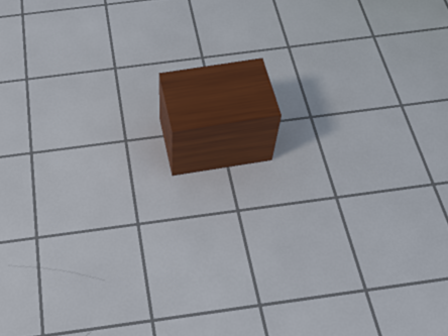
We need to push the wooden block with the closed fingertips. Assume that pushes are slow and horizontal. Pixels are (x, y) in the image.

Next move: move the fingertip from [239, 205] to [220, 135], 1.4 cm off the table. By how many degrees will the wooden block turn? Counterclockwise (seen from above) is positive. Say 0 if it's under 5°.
0
